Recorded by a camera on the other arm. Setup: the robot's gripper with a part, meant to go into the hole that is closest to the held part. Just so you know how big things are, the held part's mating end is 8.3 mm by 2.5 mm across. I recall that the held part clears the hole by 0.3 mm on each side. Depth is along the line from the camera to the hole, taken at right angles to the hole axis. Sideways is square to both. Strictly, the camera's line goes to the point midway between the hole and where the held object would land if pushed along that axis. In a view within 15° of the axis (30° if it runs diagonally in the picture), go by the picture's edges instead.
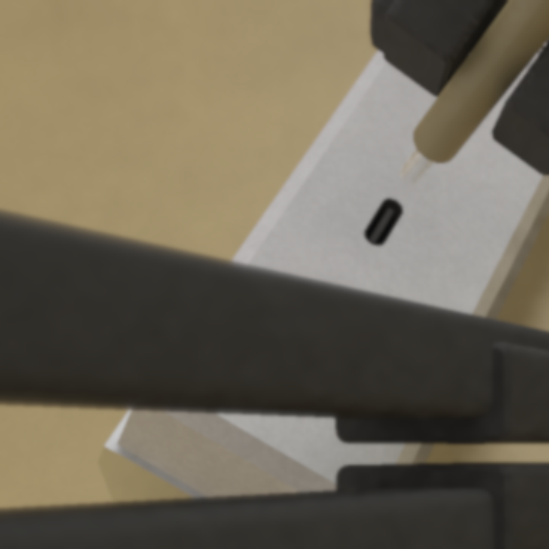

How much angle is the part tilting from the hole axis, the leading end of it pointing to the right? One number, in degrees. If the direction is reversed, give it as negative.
-5
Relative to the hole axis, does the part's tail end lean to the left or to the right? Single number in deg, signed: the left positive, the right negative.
-5
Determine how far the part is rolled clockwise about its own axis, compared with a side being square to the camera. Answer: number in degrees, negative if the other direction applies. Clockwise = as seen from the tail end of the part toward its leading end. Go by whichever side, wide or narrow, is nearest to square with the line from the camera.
1
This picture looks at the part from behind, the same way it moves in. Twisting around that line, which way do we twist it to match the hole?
Counterclockwise.
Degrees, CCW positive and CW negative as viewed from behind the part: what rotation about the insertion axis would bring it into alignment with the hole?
5°
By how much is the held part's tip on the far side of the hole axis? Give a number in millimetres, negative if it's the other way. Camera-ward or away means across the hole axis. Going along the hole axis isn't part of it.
-1.7
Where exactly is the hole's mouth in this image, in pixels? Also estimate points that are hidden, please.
[383, 221]
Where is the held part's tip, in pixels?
[419, 163]
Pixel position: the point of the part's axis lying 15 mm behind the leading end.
[479, 85]
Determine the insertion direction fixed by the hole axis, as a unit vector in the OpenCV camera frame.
[-0.42, 0.47, 0.78]
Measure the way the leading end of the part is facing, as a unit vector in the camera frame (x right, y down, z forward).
[-0.49, 0.42, 0.77]
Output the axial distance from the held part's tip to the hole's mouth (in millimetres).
13.5
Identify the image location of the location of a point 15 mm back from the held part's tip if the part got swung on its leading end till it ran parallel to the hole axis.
[470, 78]
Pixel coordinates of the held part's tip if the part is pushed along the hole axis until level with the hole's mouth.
[379, 230]
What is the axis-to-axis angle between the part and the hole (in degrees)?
5
